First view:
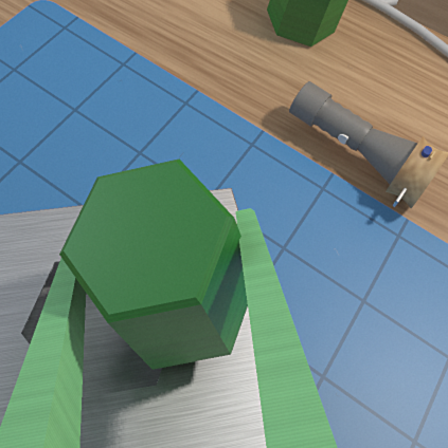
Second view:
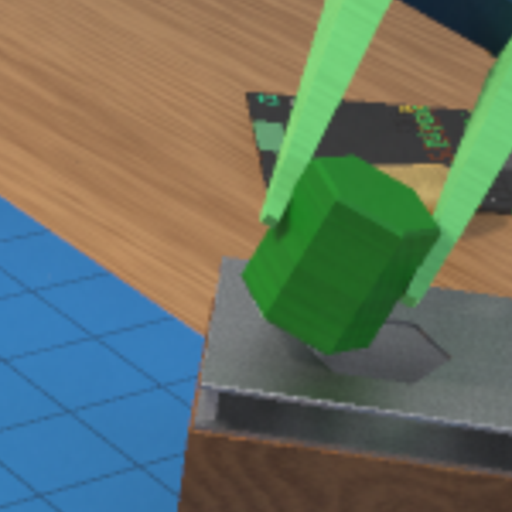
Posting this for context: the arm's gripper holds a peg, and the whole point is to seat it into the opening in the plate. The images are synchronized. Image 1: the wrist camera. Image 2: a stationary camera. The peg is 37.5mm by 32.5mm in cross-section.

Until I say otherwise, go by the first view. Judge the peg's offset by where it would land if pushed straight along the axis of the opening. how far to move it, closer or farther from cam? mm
closer, 8.9 mm
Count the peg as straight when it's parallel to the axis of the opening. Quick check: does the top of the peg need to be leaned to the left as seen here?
No.
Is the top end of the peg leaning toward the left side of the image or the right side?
Left side
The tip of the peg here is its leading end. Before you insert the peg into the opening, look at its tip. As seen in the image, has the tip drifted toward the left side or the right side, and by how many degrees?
The right side, 19 degrees
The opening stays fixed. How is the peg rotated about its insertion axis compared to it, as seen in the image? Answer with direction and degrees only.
clockwise 5 degrees
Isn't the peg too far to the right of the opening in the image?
Yes
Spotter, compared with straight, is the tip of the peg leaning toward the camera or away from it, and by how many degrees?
Away from the camera, 10°
